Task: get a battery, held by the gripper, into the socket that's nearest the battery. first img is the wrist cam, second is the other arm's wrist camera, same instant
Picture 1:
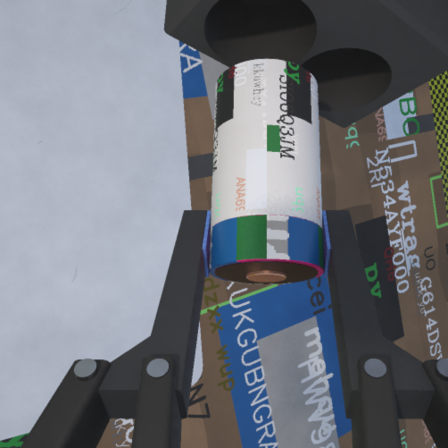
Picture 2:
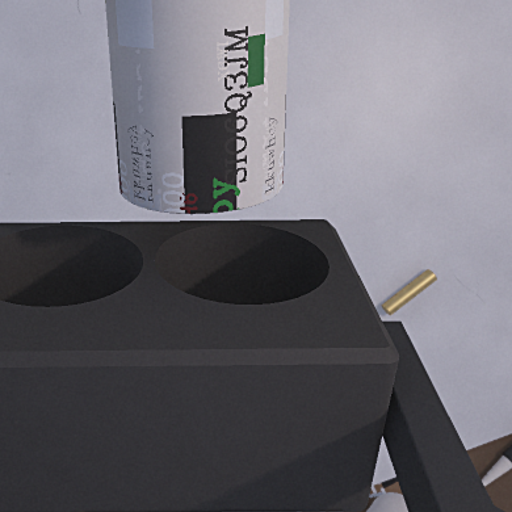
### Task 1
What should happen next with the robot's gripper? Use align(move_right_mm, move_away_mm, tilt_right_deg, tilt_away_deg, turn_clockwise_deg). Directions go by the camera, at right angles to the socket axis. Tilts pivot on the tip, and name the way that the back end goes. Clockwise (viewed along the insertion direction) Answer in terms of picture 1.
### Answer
align(-1.9, -10.5, 0, -4, 0)
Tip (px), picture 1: (266, 89)
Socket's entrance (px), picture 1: (260, 33)
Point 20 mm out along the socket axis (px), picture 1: (260, 85)
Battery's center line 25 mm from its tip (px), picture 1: (266, 159)
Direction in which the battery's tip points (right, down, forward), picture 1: [0.00, -0.95, 0.31]
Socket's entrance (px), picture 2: (240, 260)
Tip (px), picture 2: (200, 186)
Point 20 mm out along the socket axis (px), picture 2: (247, 167)
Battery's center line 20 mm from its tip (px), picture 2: (198, 84)
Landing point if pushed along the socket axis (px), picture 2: (198, 245)
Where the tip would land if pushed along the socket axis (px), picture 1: (266, 56)
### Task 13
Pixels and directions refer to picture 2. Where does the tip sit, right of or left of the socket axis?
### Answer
Left
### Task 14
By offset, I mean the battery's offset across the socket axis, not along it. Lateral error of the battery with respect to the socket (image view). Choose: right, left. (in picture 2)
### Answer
Left
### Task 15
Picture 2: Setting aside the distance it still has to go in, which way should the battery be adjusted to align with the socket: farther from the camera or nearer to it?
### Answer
Nearer
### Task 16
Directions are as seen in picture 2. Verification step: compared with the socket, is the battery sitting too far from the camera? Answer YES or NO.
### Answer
YES
